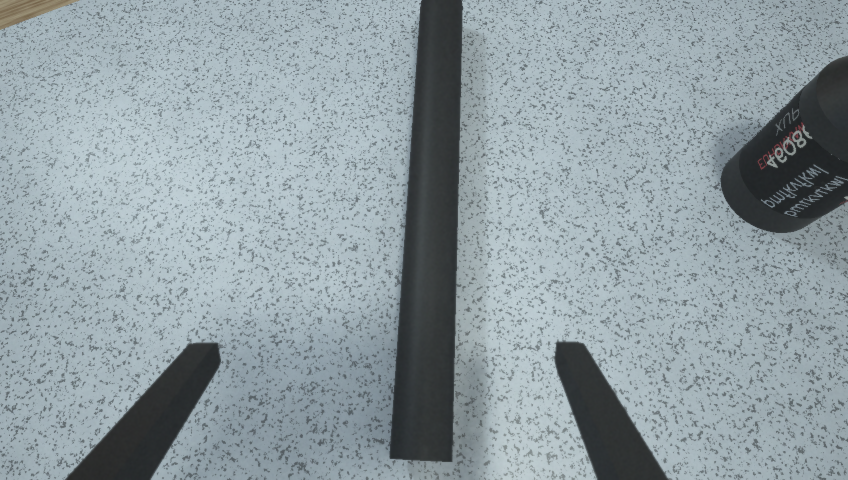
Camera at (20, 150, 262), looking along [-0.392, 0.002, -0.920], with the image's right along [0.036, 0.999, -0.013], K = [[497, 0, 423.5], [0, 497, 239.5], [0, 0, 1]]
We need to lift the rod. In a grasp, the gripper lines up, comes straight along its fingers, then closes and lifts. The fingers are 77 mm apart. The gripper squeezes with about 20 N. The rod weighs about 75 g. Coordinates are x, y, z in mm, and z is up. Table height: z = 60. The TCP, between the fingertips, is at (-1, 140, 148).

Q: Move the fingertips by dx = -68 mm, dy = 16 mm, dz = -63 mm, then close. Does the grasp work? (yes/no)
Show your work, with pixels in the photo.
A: Open fingertips: (341, 208) and (534, 207)
Their height above the table: 25 mm
Way in: clear.
Between the pads: nothing. They close 1 mm to the side of it.
Answer: no

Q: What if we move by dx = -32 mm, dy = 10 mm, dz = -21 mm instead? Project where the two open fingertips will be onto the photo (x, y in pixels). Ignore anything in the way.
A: (294, 253) and (556, 252)

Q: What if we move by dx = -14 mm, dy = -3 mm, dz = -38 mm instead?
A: (263, 329) and (511, 328)

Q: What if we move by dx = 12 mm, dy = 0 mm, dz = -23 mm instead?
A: (248, 412) and (541, 412)

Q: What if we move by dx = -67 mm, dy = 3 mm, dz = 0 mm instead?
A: (261, 112) and (534, 110)

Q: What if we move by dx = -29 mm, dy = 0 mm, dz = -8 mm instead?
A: (244, 246) and (533, 245)
